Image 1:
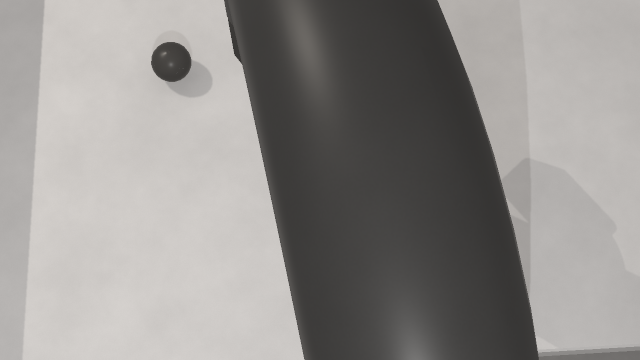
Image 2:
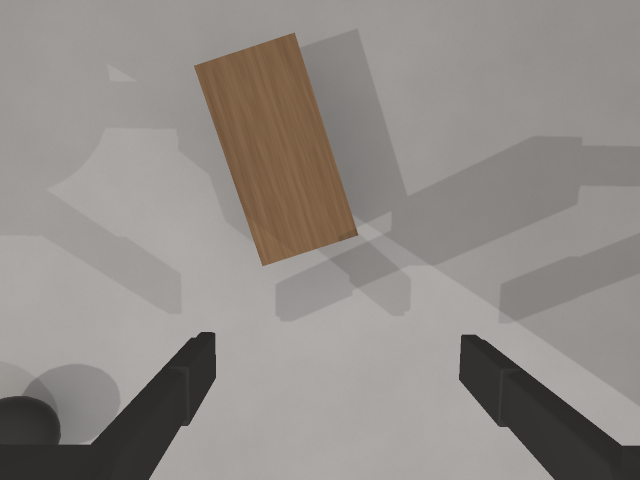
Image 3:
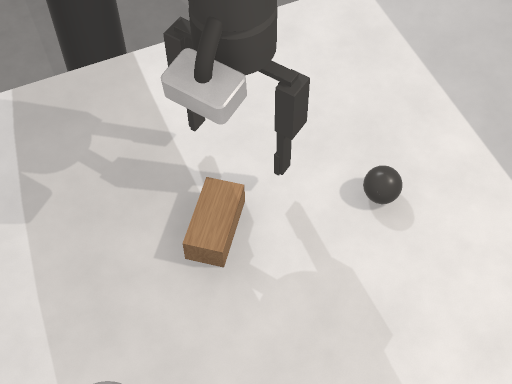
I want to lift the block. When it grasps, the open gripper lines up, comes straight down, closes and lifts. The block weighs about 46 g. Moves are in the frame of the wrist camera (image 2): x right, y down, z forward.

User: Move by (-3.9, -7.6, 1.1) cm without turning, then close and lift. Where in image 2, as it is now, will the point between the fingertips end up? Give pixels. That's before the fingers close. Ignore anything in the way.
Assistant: (239, 156)

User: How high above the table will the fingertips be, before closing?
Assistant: 1.2 cm

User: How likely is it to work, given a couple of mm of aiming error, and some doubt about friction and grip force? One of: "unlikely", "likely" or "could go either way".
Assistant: likely

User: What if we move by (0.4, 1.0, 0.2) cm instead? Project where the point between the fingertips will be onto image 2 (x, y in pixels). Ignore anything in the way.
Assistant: (350, 380)

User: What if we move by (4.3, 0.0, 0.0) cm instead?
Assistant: (455, 356)
